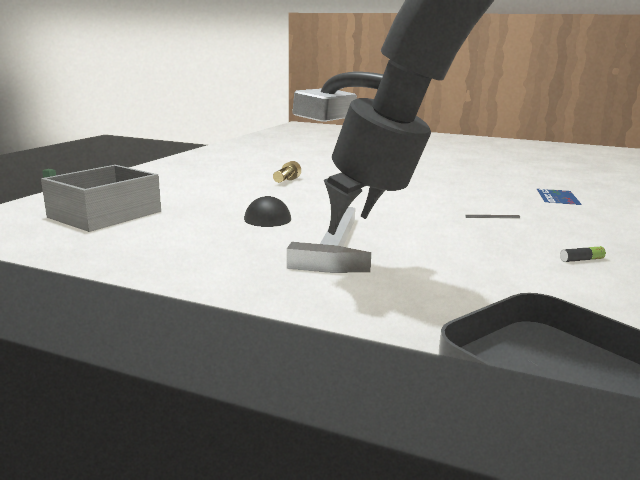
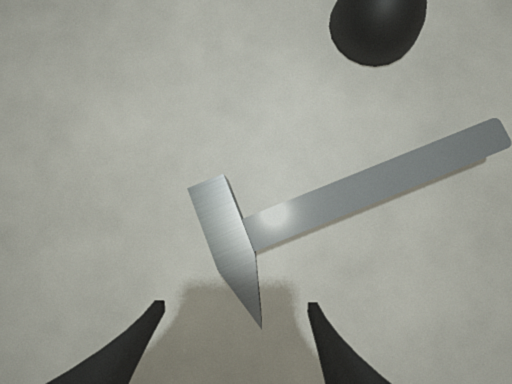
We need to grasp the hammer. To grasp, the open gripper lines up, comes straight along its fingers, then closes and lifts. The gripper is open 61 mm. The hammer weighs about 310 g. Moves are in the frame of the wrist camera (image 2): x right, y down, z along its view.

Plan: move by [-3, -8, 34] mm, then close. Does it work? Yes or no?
Yes

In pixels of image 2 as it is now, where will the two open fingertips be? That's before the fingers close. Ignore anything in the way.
[182, 262] and [288, 263]
